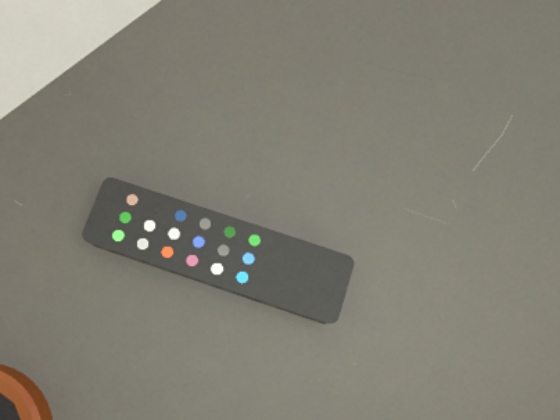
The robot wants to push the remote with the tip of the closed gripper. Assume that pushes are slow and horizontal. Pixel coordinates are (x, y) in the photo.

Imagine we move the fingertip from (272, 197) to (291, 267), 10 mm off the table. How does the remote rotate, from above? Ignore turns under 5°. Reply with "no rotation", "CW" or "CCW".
CW
